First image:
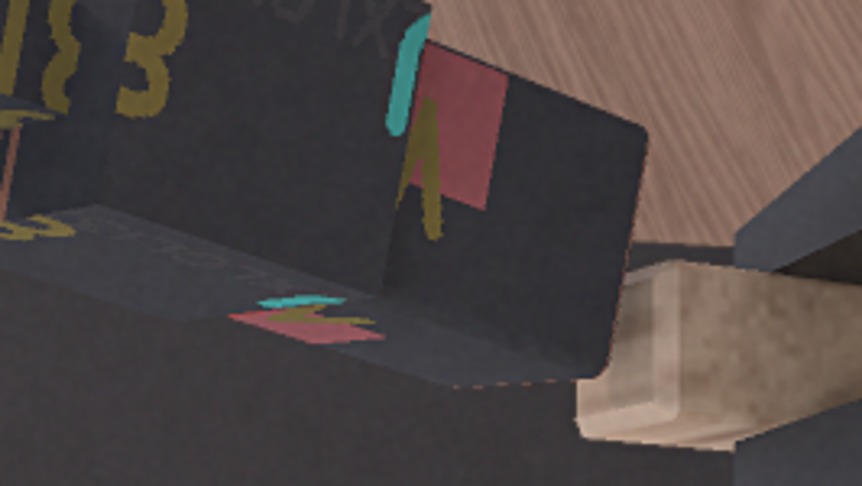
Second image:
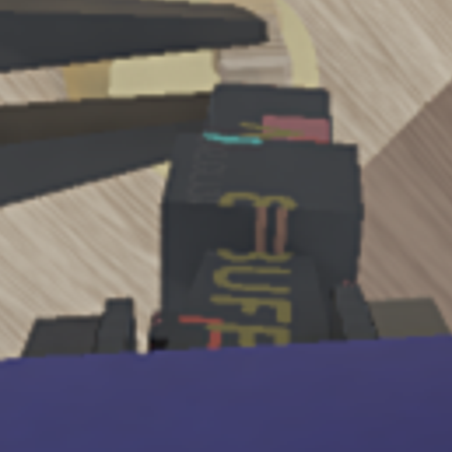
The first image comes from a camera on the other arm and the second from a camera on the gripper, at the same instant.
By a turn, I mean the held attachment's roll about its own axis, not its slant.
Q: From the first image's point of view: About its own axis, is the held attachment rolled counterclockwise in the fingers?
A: No

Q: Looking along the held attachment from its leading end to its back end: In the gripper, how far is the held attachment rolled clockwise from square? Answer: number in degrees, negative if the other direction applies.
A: -5

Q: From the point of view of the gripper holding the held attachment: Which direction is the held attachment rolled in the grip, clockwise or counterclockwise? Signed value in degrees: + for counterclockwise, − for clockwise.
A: -5

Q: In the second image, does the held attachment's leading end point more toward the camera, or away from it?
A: Away

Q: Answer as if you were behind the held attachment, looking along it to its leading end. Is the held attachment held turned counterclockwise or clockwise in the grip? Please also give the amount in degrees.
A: 5° clockwise
